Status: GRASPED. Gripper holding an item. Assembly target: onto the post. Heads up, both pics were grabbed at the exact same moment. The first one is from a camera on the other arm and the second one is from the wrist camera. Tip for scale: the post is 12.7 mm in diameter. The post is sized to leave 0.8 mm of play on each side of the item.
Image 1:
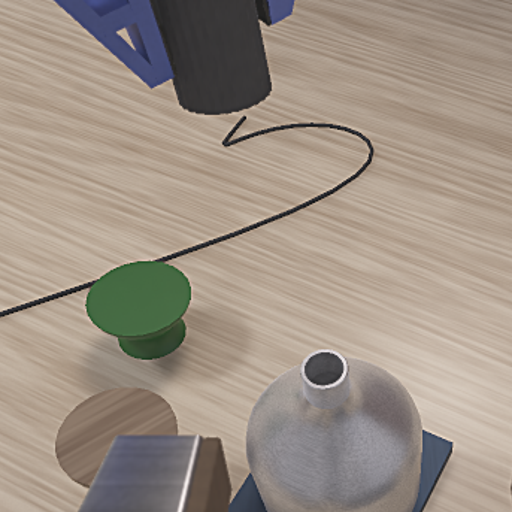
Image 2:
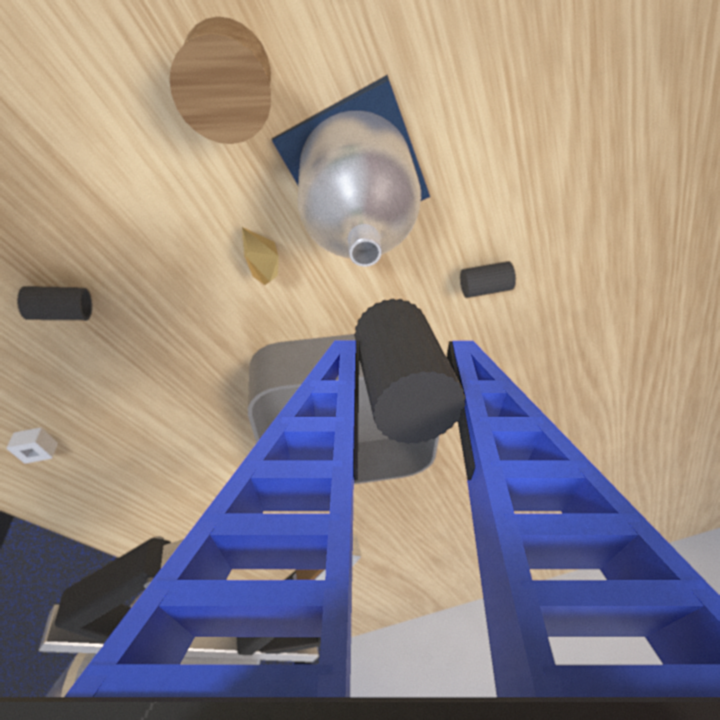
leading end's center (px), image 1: x=225, y=93
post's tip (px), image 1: x=324, y=368
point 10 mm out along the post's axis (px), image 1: x=320, y=347
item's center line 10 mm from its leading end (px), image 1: x=212, y=41
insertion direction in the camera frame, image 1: [-0.02, 0.54, 0.84]
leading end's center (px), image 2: x=391, y=331
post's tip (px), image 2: x=365, y=253
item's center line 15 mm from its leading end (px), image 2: x=404, y=366
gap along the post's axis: 70 mm
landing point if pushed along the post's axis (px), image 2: x=369, y=193
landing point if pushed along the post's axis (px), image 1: x=276, y=309
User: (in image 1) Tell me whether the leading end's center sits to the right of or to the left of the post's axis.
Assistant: left
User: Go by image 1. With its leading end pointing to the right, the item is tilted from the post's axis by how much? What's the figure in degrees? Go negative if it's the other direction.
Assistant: +1.4
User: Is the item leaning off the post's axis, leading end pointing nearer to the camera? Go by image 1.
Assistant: yes
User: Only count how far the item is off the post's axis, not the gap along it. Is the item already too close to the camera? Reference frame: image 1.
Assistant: No
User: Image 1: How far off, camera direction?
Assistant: 22 mm too far from the camera.
